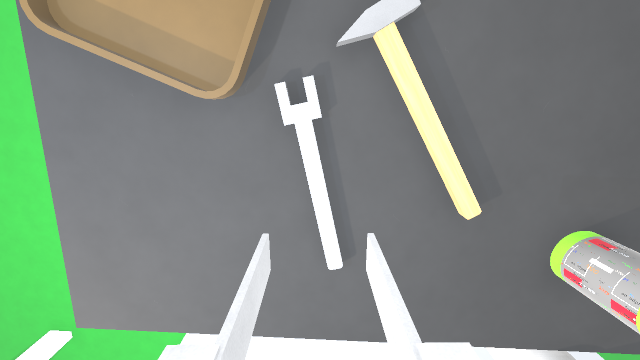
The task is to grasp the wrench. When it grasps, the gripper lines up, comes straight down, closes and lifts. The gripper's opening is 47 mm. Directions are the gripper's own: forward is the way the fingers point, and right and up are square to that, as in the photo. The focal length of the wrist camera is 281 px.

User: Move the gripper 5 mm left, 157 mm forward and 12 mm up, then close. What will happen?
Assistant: The fingers miss it, and close on air.

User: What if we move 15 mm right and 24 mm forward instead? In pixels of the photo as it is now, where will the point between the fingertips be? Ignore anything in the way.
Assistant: (344, 230)

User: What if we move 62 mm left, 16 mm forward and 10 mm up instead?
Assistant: (202, 219)
